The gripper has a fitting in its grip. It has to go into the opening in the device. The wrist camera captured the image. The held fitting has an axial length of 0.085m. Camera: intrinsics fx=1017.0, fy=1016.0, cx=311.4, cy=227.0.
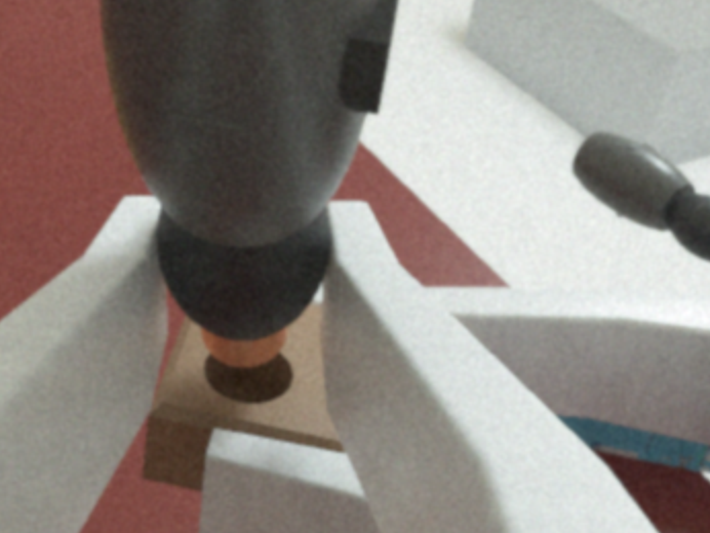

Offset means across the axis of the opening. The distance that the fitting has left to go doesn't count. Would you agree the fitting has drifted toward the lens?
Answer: No

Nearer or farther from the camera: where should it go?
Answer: nearer

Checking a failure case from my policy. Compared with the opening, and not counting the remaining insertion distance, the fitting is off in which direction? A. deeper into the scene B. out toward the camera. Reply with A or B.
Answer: A

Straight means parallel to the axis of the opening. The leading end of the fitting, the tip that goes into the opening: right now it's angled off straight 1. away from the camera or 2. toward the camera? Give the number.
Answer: 1

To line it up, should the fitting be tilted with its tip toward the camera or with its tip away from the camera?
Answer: Tilt it 20° with its tip toward the camera.

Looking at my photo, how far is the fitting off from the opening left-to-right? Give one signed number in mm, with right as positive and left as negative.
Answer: -2 mm

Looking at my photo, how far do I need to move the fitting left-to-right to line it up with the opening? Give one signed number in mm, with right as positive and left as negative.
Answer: +2 mm

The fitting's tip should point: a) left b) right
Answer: a

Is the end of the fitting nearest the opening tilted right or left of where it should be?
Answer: right

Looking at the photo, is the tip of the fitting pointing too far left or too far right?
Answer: It's pointing too far right.
